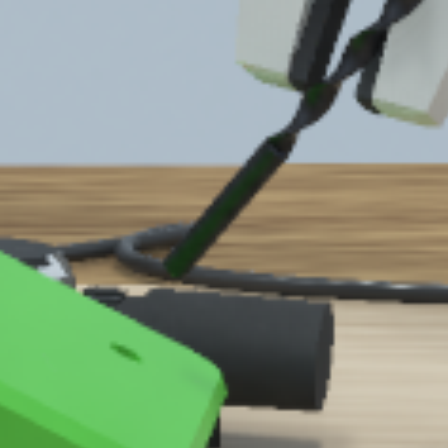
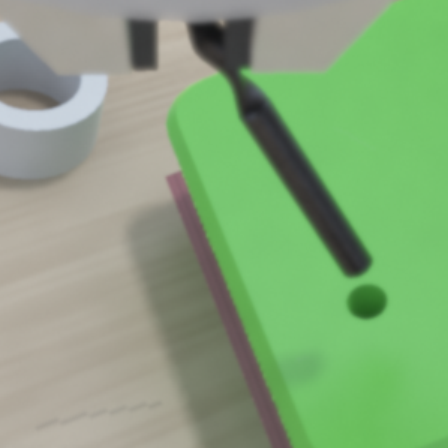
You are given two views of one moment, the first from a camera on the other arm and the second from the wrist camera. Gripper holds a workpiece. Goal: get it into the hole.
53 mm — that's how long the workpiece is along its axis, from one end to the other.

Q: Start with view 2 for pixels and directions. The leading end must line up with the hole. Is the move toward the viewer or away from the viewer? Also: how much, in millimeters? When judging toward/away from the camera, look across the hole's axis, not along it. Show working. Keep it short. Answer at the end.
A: View 2: leading end at x=359, y=267, hole at x=366, y=301
View 1: leading end at x=173, y=269, hole at x=126, y=352
Let g be the gap along the axis, d the offset away from view 2's camera, and s the offset to the right in view 2
s ≈ 0.0 mm
In view 2 it looks 3.7 mm out along the axis: 0.51 g + 0.86 d = 3.7
In view 1 it looks 12.5 mm out along the axis: 0.97 g - 0.22 d + 0.05 s = 12.5
Solving: g = 12.2 mm, d = -2.9 mm
Answer: away, 2.9 mm
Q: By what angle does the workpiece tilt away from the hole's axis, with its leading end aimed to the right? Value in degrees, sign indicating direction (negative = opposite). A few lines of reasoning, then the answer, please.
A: Leading end at x=359, y=267
30 mm back along its center line: x=223, y=60
If it were straight, that would be at x=319, y=97
The difference has a component of 88.1 px to the left
At about 10.67 px/mm, that's 88.1 / 10.67 = 8.3 mm
Its tail end leans asin(8.3 / 30) = 16° that way, so its leading end points to the right
Answer: +16
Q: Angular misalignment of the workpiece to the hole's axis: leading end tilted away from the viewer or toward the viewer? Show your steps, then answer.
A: Leading end at x=359, y=267
30 mm back along its center line: x=223, y=60
If it were straight, that would be at x=319, y=97
The difference has a component of 77.5 px away from the viewer
At about 8.14 px/mm, that's 77.5 / 8.14 = 9.5 mm
Its tail end leans asin(9.5 / 30) = 18° that way, so its leading end points toward the viewer
Answer: toward
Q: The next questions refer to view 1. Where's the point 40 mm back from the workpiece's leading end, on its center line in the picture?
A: x=354, y=56
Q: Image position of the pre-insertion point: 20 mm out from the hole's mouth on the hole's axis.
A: x=194, y=217
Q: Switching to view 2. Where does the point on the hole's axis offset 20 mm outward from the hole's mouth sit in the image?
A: x=344, y=206
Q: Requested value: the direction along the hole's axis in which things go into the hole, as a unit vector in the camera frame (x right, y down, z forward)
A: [0.23, 0.55, 0.80]
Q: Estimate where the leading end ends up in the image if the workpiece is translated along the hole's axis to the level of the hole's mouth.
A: x=371, y=322
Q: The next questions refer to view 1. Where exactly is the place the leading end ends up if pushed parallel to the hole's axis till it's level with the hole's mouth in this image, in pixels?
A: x=132, y=350
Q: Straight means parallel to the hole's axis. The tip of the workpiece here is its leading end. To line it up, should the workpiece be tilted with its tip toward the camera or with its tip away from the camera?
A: Tilt it 22° with its tip toward the camera.
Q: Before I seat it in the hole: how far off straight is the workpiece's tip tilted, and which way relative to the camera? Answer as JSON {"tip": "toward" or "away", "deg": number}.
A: {"tip": "away", "deg": 22}
